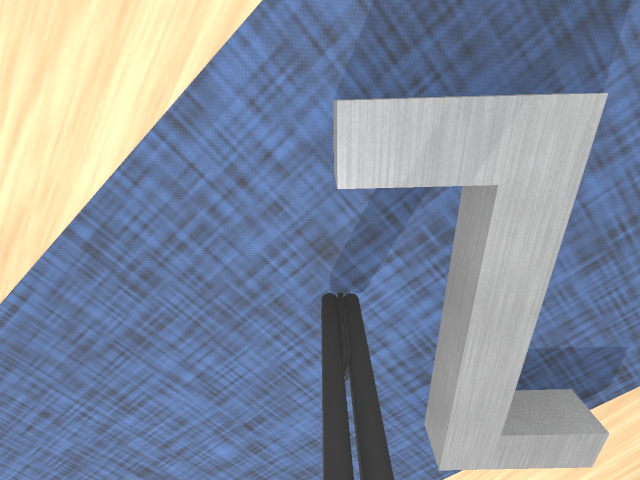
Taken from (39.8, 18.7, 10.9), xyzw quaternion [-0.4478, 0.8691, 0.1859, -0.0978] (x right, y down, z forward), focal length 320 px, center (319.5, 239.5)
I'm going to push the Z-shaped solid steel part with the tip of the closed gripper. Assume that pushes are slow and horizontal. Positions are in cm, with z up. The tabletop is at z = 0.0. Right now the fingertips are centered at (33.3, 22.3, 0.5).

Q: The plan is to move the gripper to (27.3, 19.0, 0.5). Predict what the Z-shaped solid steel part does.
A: It slides, and turns counterclockwise by about 15° (seen from above).
